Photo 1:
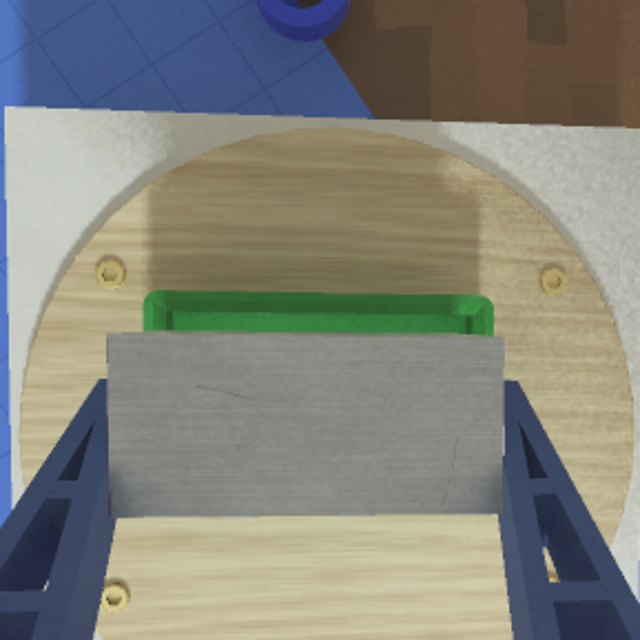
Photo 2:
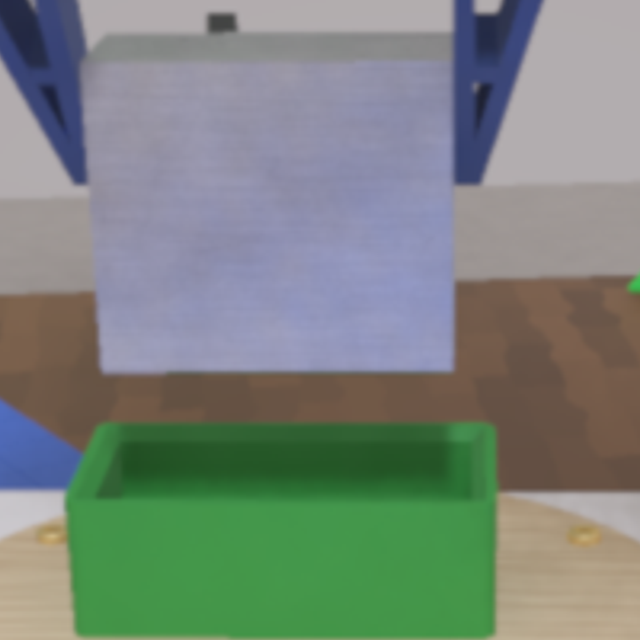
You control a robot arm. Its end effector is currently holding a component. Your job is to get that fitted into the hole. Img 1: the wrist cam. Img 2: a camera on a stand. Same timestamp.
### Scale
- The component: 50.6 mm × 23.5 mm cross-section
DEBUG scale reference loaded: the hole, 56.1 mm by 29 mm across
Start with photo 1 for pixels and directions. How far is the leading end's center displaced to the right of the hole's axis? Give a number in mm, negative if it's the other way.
-0.1

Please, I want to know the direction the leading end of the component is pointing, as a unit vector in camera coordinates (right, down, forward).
[-0.12, -0.08, 0.99]

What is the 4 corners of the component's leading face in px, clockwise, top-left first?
[163, 330], [469, 333], [468, 471], [164, 472]

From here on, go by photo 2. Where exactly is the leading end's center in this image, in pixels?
[283, 347]

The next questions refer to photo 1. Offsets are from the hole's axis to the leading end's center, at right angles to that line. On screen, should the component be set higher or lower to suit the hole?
higher

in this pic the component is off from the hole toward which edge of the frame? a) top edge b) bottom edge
b

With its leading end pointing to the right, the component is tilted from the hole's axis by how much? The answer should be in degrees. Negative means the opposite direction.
0

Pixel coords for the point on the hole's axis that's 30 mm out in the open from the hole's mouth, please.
[317, 403]

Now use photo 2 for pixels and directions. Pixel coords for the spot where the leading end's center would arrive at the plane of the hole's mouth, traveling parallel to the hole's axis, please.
[287, 462]

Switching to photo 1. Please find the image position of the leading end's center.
[319, 402]

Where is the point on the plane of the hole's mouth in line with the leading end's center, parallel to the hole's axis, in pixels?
[321, 395]

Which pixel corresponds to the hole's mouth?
[321, 392]

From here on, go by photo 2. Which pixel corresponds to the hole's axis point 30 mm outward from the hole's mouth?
[281, 268]

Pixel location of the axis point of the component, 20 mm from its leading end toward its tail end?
[278, 214]

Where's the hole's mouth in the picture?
[288, 461]

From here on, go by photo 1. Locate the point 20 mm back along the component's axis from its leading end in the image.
[315, 411]

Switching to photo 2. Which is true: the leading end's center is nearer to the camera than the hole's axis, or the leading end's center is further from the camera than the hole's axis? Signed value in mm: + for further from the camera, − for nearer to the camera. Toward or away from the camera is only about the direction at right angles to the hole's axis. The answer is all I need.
-0.7
